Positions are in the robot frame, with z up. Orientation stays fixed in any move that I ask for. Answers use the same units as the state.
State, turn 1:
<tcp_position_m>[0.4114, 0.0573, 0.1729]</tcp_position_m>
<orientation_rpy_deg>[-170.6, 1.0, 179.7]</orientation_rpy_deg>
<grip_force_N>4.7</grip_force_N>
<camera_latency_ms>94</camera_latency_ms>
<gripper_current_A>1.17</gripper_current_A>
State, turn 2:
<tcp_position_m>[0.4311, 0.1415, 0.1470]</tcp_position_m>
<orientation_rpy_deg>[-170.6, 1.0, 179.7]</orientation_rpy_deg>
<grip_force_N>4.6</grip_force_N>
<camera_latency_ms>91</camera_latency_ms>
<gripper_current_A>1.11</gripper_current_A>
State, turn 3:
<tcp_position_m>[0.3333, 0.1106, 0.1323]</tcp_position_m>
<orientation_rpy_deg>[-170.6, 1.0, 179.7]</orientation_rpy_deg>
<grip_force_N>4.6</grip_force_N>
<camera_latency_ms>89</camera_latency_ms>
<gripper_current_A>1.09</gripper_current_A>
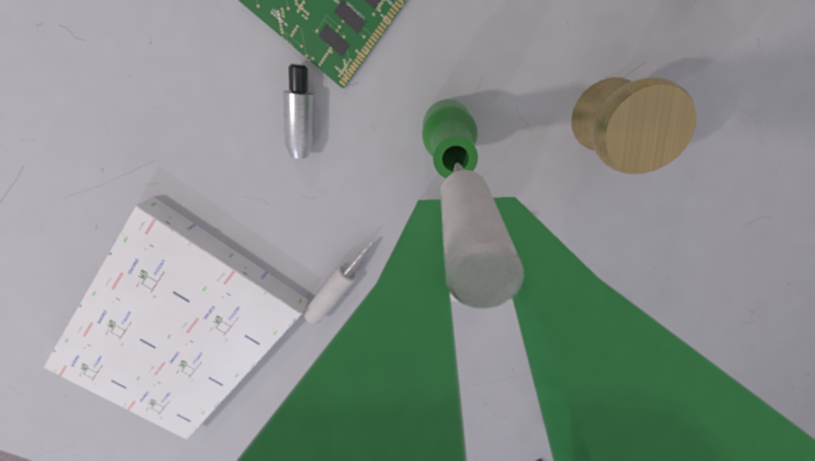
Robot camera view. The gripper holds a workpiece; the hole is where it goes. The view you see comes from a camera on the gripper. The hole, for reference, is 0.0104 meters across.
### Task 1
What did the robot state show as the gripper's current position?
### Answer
[0.3333, 0.1106, 0.1323]
